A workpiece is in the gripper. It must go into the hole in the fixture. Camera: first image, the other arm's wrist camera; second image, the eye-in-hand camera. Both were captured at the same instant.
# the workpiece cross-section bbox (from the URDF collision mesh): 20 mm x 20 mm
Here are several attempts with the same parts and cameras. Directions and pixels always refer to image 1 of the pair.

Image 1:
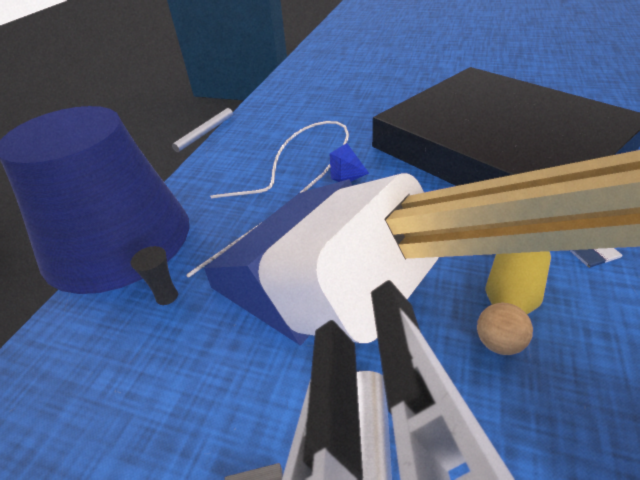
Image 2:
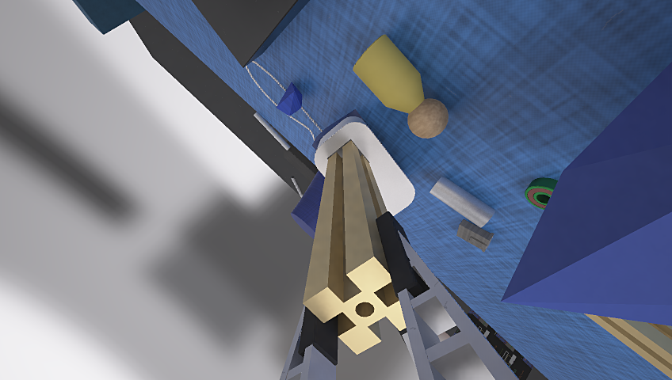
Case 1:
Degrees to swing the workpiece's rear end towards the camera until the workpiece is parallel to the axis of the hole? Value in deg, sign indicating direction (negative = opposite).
0
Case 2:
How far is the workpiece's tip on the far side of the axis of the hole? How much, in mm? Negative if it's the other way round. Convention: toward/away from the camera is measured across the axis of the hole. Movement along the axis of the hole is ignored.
0.0
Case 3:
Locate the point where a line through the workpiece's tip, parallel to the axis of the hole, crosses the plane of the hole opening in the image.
[407, 226]
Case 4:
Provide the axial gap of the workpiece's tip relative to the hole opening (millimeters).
0.2

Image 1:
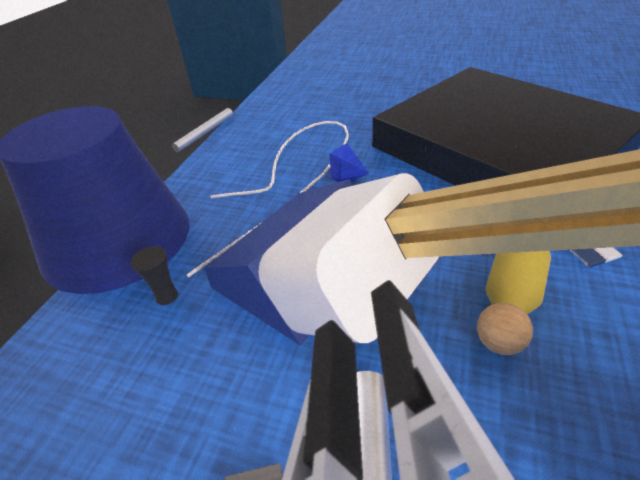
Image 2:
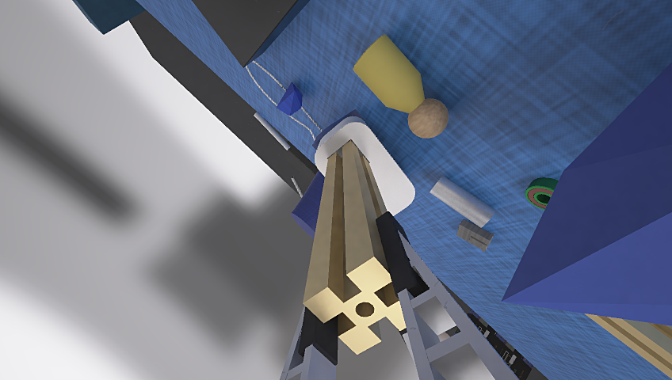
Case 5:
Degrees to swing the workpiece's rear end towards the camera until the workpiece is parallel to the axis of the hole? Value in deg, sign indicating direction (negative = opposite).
0
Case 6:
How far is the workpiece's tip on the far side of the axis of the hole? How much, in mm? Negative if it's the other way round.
0.0
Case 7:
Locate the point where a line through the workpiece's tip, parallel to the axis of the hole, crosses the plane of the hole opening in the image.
[407, 226]
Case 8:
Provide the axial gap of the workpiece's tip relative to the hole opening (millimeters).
0.1

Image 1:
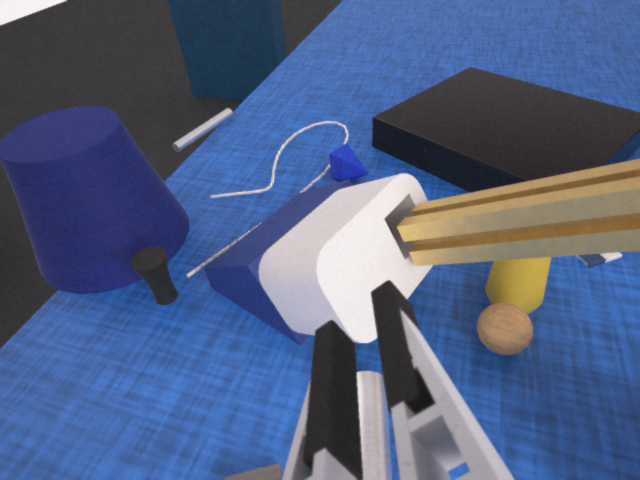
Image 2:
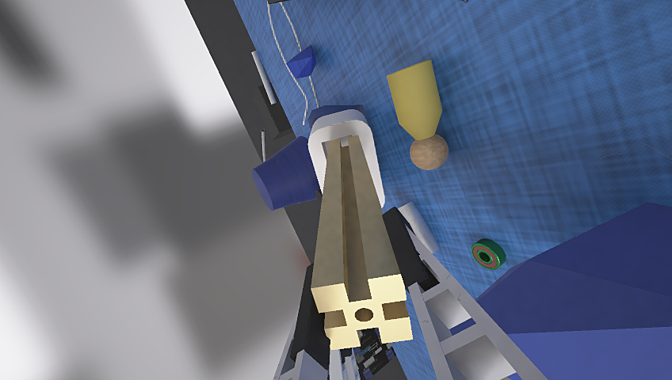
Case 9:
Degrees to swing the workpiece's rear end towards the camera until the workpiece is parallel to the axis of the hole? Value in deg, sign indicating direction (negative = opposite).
2
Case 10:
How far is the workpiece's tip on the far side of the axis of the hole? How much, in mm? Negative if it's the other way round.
2.6
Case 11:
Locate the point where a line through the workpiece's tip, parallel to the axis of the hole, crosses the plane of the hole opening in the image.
[412, 234]
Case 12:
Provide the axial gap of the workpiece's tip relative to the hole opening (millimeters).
2.7

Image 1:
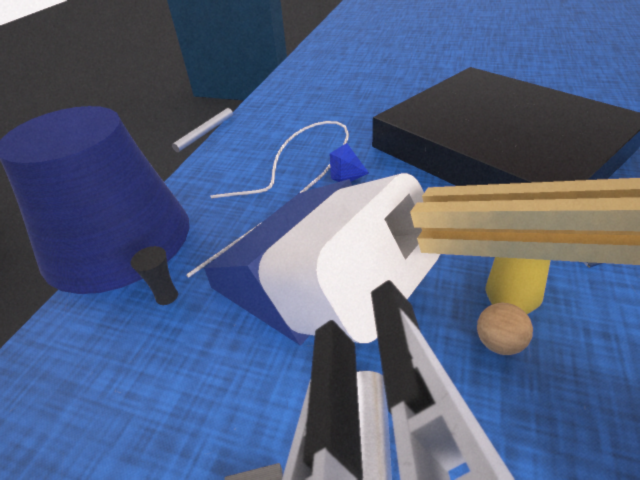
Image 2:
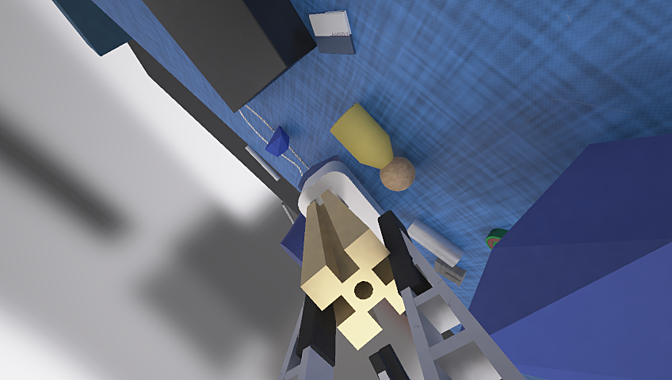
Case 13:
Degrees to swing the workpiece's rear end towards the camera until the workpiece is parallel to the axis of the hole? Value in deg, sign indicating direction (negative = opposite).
12
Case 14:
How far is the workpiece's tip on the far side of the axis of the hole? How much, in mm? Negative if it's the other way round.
1.2
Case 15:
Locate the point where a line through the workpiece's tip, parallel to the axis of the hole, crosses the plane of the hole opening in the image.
[408, 222]
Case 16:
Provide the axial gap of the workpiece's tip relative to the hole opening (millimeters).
8.6
